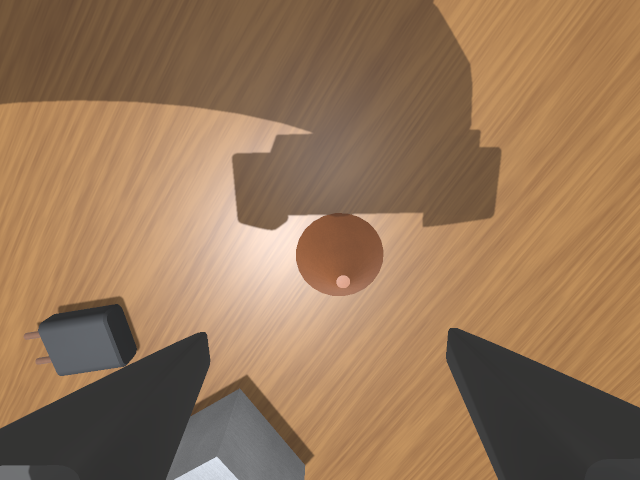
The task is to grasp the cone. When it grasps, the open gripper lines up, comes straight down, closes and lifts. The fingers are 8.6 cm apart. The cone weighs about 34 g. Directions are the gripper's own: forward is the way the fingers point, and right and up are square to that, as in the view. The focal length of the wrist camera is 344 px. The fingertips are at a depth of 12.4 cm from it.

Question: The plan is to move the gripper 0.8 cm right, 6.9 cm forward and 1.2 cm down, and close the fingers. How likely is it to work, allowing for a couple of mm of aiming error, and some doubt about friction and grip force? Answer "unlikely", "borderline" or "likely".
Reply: unlikely
